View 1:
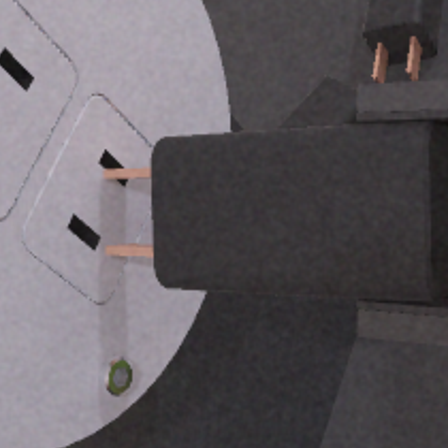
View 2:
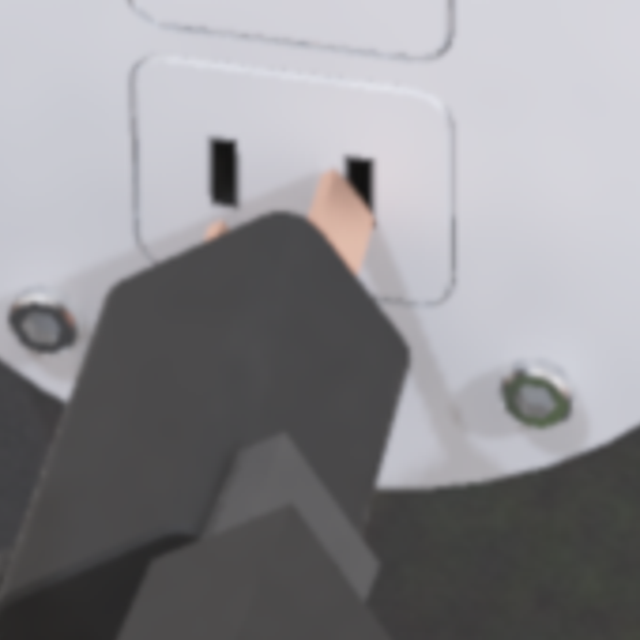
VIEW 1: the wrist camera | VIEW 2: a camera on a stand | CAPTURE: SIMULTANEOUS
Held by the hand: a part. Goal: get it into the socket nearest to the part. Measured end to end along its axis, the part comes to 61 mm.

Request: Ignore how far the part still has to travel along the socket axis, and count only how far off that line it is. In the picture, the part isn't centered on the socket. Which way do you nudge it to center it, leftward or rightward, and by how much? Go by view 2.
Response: Leftward, 1.4 mm
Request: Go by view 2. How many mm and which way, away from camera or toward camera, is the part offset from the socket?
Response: 3.5 mm away from the camera.
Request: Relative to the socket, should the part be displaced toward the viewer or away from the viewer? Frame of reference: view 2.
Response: Toward the viewer
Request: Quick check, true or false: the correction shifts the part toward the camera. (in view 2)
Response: True
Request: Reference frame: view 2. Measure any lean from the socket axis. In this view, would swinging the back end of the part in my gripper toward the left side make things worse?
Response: No
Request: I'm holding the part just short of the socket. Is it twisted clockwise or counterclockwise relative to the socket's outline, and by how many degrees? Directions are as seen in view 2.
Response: Counterclockwise, 34 degrees.
